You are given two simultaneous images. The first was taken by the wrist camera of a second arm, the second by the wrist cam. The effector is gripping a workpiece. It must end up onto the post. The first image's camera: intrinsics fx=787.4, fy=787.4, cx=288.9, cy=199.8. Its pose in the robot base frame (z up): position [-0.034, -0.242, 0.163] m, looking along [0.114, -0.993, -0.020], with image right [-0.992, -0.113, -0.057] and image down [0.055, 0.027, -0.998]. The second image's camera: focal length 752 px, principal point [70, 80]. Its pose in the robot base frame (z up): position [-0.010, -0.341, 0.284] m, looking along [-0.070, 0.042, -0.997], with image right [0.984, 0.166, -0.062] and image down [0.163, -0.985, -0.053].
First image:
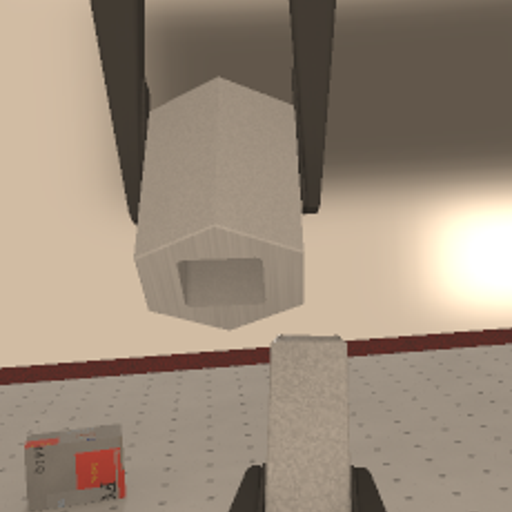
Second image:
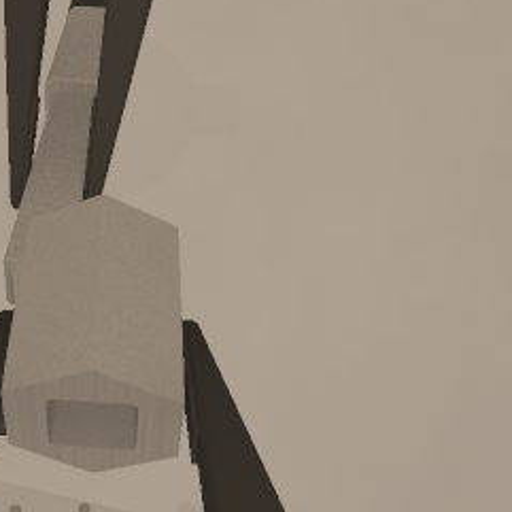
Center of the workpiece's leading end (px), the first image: [222, 283]
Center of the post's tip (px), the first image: [309, 346]
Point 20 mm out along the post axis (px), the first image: [309, 247]
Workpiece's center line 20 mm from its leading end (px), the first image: [224, 187]
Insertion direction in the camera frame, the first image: [-0.02, 0.82, -0.57]
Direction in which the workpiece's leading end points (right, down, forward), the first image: [0.04, 0.76, -0.64]
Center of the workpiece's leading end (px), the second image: [103, 249]
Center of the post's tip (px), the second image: [34, 291]
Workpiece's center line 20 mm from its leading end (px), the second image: [96, 350]
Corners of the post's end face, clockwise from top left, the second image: [6, 269], [60, 275], [61, 312], [9, 306]
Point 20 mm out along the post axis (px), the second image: [12, 380]
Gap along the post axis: 3.1 mm
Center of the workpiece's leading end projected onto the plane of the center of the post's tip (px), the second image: [105, 237]
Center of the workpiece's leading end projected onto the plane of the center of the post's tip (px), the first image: [221, 301]
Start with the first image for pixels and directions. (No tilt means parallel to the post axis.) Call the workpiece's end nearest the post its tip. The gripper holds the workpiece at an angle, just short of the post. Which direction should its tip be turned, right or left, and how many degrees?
Left, 3 degrees
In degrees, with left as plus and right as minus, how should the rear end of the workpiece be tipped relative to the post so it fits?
-3°
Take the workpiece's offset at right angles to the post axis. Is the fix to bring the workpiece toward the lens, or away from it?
Away from the lens, 15.7 mm.
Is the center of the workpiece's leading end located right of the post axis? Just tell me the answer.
No
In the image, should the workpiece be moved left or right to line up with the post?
Right
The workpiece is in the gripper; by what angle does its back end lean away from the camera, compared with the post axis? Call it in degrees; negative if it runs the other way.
5
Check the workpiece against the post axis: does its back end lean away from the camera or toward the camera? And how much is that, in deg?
Away, 5°
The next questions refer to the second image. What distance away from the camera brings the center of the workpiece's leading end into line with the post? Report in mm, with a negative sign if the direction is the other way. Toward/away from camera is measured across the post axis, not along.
18.3
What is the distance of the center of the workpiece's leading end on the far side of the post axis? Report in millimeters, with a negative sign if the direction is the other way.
-18.3
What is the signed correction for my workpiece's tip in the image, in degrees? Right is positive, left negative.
4°
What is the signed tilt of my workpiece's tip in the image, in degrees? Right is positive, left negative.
-4°
